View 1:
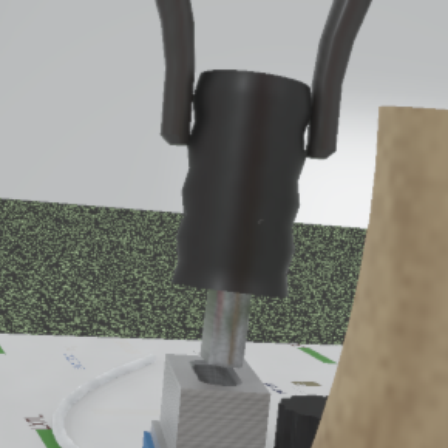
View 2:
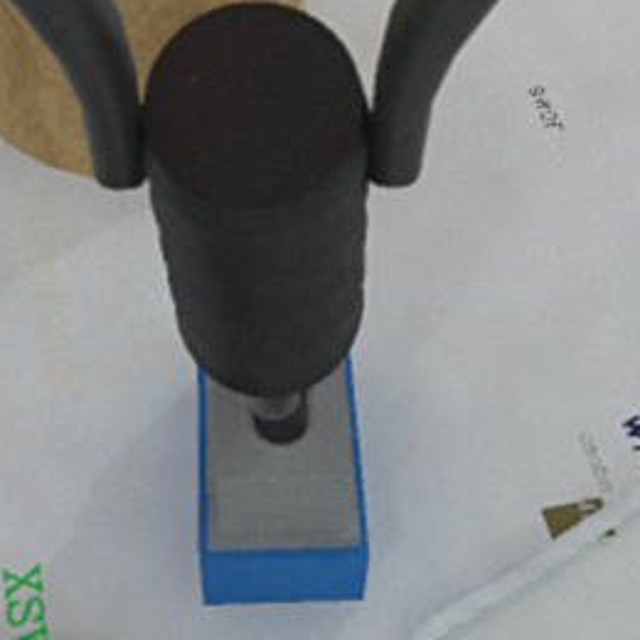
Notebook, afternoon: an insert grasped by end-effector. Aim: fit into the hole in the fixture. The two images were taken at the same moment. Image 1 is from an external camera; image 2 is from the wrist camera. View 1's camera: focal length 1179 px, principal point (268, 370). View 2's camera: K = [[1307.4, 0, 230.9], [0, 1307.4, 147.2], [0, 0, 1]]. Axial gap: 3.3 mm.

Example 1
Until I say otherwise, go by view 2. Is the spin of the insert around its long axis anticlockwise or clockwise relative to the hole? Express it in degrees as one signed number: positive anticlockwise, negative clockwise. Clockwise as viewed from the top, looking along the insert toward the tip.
-2
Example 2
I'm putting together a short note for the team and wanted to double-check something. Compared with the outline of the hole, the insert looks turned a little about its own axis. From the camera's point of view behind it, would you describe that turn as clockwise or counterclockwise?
Clockwise
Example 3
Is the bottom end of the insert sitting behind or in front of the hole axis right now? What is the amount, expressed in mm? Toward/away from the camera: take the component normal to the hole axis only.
Behind, 2.0 mm
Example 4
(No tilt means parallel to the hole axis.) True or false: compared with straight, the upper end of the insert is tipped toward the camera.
True
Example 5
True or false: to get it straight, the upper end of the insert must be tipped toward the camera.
False
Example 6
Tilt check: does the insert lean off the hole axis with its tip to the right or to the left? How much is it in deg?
Right, 2°
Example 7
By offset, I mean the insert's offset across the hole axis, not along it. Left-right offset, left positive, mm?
0.9 mm
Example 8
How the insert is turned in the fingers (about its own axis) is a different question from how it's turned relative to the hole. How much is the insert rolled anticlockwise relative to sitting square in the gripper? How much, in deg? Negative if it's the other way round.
0
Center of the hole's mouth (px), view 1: (215, 372)
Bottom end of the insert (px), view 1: (220, 361)
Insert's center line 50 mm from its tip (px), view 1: (245, 159)
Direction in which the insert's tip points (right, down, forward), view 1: [-0.12, 0.99, 0.09]
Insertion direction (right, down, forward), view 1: [-0.10, 0.97, 0.20]
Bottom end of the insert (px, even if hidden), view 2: (272, 345)
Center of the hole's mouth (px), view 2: (278, 365)
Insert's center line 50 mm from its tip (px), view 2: (259, 182)
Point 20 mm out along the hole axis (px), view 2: (279, 299)
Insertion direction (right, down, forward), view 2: [0.02, 0.64, 0.77]
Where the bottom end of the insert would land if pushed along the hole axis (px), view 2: (272, 355)
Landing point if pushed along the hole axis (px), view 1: (219, 374)
